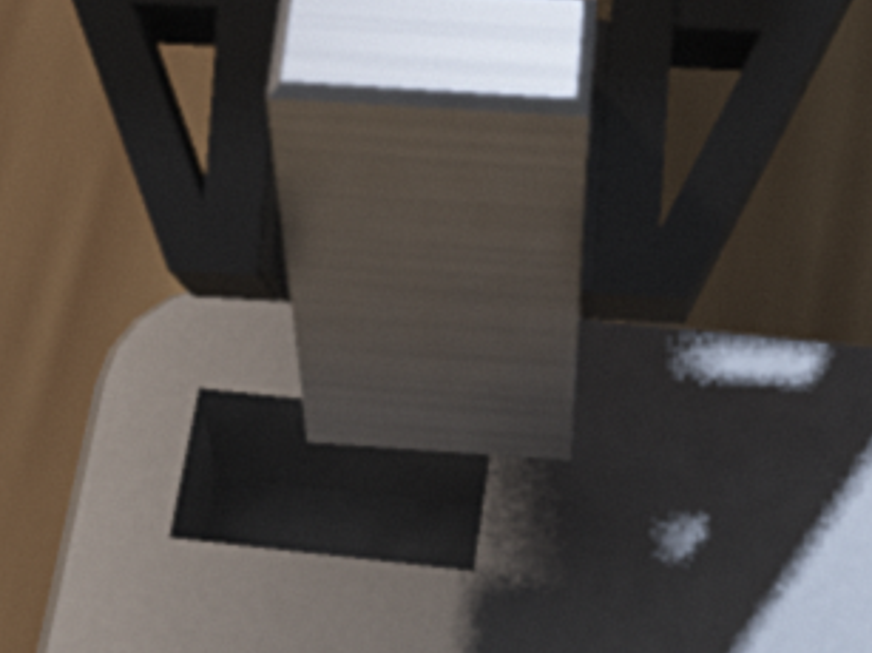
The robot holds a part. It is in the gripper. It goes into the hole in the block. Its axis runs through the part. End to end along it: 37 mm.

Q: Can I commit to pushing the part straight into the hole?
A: Not yet. Turn the part 3° clockwise, as seen from its back end. Move the part 7.2 mm to the left and 1.8 mm further from the camera. Then slide it straight in.
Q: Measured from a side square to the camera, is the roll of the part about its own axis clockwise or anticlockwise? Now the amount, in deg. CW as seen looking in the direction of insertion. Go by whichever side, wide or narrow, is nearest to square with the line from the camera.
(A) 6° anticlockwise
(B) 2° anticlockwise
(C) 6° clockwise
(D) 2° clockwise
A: C
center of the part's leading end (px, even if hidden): (443, 403)
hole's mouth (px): (333, 477)
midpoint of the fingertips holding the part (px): (430, 297)
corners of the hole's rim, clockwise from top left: (198, 387), (495, 418), (474, 571), (168, 538)
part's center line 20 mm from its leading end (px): (438, 224)
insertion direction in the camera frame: [0.06, 0.48, 0.87]
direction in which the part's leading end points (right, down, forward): [0.04, 0.48, 0.87]
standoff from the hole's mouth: 11.6 mm
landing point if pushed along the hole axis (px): (448, 491)
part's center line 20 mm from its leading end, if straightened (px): (433, 224)
